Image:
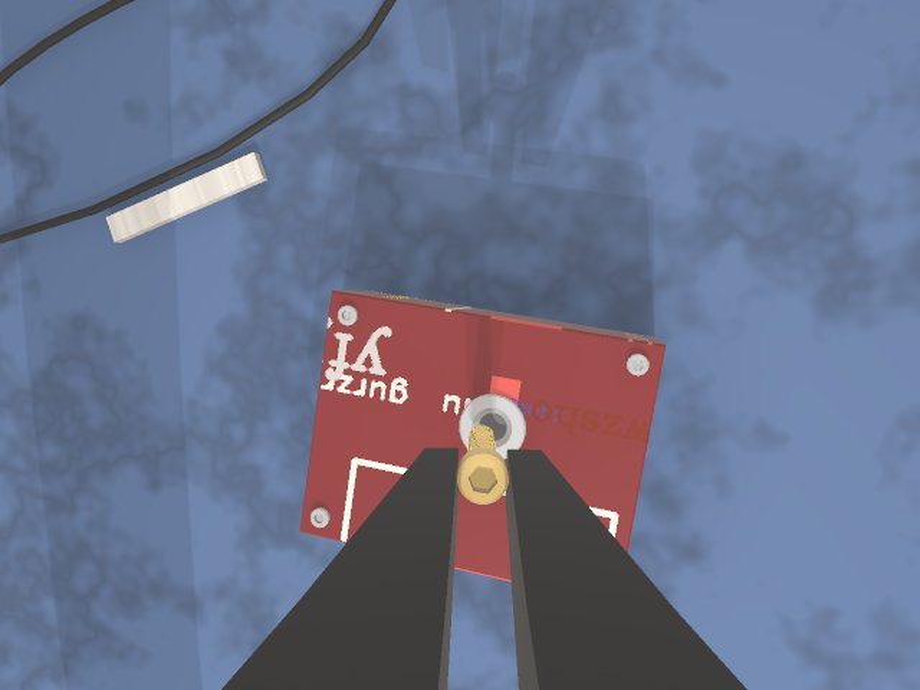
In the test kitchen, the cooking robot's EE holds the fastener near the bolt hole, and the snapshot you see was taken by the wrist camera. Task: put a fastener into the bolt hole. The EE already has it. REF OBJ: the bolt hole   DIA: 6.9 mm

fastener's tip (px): (481, 436)
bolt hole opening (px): (491, 428)
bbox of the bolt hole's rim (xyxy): [477, 413, 506, 442]
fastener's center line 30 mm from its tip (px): (482, 467)
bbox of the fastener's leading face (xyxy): [469, 424, 493, 448]
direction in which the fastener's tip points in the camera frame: [0.03, -0.06, 1.00]
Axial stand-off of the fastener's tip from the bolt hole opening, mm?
Hard to tell when looking along the axis: roughly 0 to 9 mm. A look from the side would settle it.
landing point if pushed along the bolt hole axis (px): (483, 434)
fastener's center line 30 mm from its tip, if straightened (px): (455, 467)
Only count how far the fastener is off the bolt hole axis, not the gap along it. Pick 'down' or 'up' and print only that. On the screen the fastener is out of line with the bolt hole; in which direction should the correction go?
up
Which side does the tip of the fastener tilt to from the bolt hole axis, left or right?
left
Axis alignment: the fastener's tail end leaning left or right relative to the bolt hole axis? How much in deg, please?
right, 9.8°
